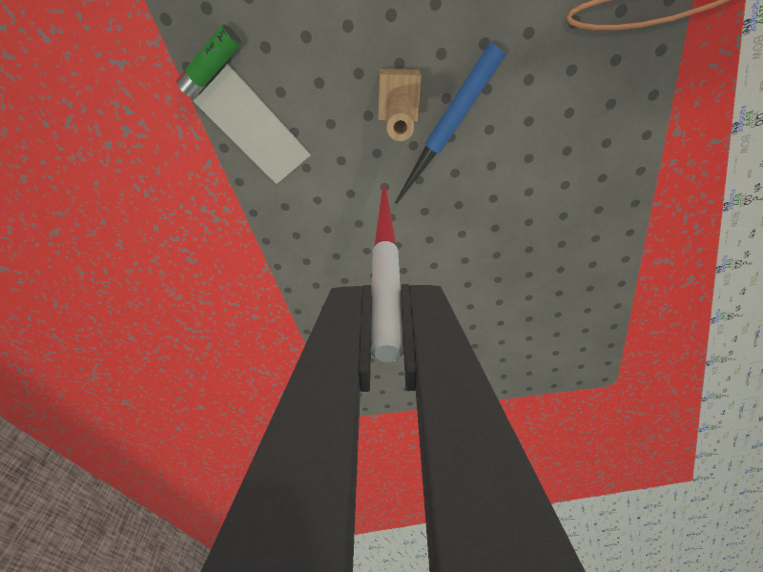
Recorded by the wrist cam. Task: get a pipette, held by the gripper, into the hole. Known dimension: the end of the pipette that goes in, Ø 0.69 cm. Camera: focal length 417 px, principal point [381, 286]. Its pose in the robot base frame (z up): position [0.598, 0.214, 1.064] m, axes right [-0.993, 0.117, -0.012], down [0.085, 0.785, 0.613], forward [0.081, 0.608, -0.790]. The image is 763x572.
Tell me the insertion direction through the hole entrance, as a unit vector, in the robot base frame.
[0.00, 0.00, -1.00]
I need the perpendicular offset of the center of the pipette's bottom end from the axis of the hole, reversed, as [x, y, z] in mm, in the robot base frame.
[-7.8, 4.1, 0.0]
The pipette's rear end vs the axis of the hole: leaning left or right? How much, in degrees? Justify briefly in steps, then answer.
Tip at [384, 186]
50 mm back along its center line: [385, 261]
If it were straight, that would be at [383, 261]
The difference has a component of 2.4 px right
At about 3.5 px/mm, that's 2.4 / 3.5 = 0.7 mm
Its rear end leans asin(0.7 / 50) = 1° that way, so its tip points left
Answer: right, 1 deg
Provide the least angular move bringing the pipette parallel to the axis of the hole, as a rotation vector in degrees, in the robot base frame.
[0, 1, 0]
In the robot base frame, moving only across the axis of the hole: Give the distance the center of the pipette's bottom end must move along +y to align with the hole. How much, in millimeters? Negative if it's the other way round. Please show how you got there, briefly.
Move right ≈ 8.1 mm, along [-1.00, 0.07, 0.00]
Move to the far side ≈ 3.5 mm, along [0.07, 1.00, 0.00]
y: 8.1 × 0.07 + 3.5 × 1.0 = 4.1 mm
Answer: 4.1
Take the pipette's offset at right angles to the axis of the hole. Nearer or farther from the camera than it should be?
nearer
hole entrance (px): [400, 127]
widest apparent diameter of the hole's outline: 14 px
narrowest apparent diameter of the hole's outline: 14 px
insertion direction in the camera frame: [0.01, -0.61, 0.79]
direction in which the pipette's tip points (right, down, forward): [0.00, -0.62, 0.79]
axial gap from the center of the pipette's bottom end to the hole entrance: 82.6 mm
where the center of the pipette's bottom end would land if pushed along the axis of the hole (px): [385, 121]
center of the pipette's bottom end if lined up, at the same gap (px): [405, 194]
